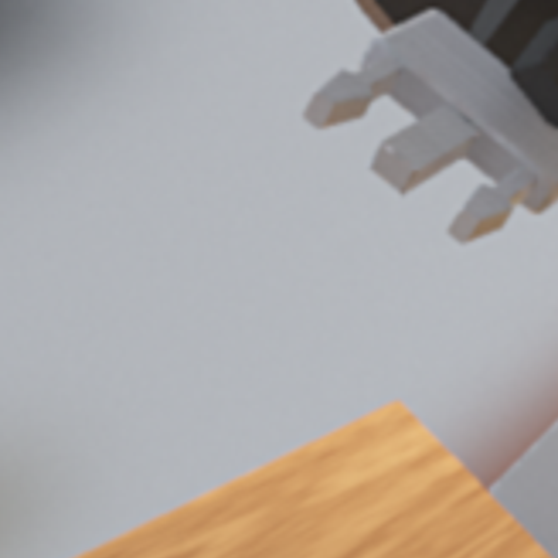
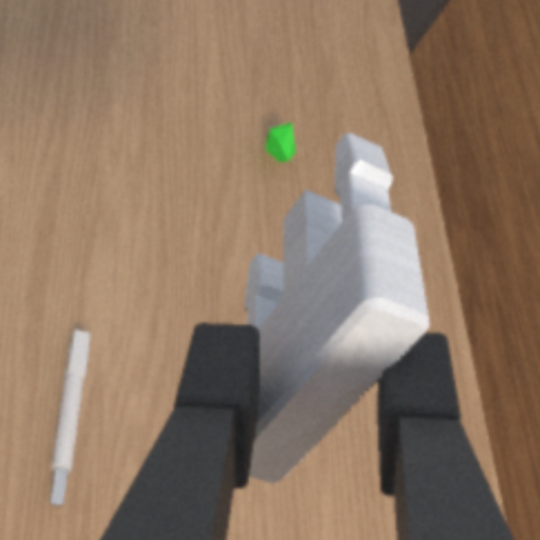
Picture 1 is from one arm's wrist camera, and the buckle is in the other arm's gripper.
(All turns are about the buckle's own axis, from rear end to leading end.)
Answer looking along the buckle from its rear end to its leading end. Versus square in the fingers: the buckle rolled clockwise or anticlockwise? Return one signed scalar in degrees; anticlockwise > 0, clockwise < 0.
-29
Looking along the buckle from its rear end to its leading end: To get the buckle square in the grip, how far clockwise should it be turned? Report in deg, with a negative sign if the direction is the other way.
-29
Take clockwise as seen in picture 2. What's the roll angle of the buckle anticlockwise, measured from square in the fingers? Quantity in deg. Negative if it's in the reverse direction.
-29
